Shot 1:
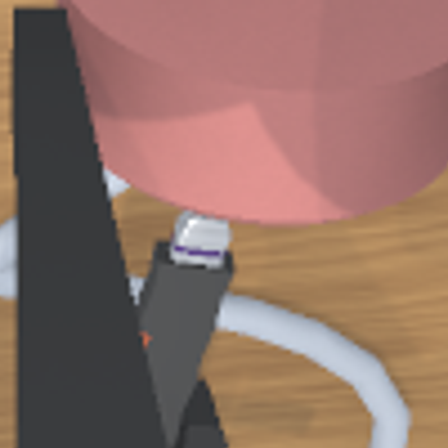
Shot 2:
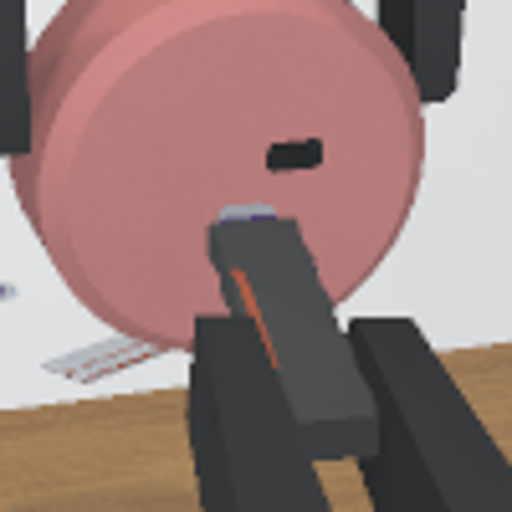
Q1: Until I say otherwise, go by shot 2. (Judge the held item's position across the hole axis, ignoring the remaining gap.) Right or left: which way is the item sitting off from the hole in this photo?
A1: left
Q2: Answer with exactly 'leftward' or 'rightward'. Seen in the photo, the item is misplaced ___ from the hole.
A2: leftward
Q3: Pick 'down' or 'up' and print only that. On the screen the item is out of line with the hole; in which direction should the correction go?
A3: up
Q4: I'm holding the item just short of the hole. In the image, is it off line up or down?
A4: down
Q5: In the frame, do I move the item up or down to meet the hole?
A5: up
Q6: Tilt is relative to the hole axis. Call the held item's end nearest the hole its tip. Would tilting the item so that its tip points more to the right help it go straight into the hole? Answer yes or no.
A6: no
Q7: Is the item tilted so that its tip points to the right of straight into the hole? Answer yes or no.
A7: yes
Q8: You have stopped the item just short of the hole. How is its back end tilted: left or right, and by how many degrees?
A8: Left, 9°
